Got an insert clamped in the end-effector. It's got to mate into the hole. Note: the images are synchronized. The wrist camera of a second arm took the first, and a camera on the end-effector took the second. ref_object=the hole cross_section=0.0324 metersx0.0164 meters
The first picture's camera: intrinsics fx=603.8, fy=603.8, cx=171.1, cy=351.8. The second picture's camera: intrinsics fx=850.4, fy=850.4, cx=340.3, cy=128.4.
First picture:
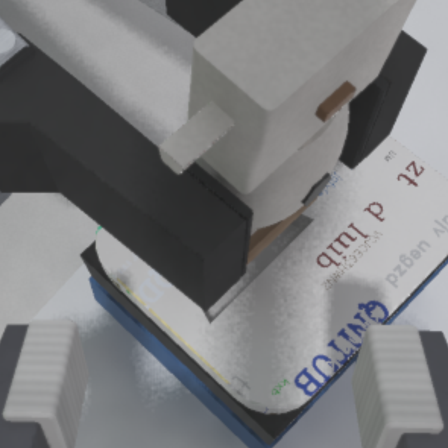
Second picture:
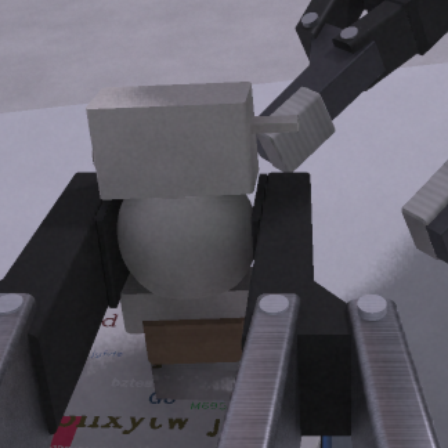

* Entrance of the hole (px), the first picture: x=235, y=246
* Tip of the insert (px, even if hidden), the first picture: x=246, y=224
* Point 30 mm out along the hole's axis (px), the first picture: x=239, y=172
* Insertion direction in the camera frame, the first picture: [0.08, 0.24, 0.97]
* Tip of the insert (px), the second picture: x=202, y=344
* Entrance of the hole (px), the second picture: x=215, y=372
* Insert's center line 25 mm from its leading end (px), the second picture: x=189, y=240
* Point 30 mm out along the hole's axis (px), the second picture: x=210, y=255
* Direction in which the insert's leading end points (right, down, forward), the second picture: [0.05, 0.93, 0.37]
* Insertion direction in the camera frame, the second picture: [-0.03, 0.90, 0.43]
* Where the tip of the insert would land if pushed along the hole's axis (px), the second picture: x=203, y=371
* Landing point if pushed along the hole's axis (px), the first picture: x=244, y=239
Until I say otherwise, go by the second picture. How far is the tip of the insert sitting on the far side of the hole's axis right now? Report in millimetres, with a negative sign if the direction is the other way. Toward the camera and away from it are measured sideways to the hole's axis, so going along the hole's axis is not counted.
0.8
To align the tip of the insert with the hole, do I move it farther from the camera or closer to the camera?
Closer
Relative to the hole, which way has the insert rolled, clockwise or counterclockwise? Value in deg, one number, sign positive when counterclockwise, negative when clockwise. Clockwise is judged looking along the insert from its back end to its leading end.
0
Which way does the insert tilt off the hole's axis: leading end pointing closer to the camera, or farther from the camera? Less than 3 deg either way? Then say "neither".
Closer
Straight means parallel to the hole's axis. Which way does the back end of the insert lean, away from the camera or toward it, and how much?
Away from the camera, 5 degrees.
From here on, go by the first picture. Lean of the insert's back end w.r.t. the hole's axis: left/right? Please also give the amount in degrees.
6 deg right
